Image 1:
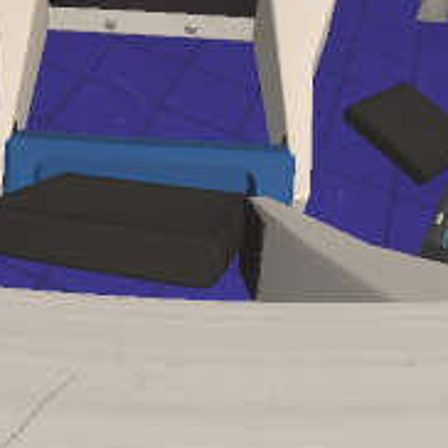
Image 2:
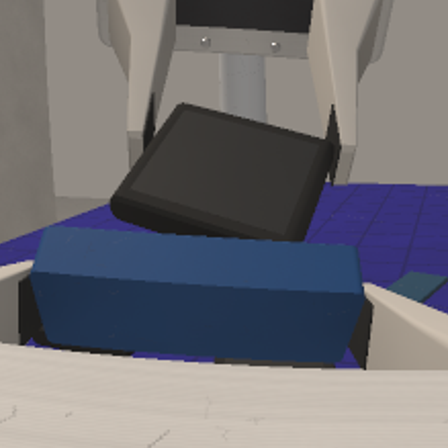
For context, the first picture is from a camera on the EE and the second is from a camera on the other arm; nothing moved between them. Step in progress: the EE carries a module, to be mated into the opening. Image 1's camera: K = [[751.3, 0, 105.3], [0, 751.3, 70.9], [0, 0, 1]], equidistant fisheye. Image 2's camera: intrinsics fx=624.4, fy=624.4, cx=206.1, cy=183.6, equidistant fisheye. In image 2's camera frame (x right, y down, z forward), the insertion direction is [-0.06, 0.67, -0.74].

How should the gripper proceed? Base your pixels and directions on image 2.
Tilt the module's tail end 17.8° left and 2.2° farther from the camera, pivoting on its leading end. Move the module 2 mm right. Then slide it straight in.
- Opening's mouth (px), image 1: (144,189)
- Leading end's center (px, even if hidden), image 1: (154,201)
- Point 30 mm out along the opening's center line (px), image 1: (146,216)
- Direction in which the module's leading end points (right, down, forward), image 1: [0.34, -0.02, 0.94]
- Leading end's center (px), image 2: (197,235)
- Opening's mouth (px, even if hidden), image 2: (204,261)
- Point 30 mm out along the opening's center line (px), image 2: (210,187)
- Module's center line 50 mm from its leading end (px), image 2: (252,133)
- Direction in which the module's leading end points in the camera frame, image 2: [-0.36, 0.64, -0.68]
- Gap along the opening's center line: 10 mm
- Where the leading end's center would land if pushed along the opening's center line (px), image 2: (195,263)
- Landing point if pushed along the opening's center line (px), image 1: (153,192)
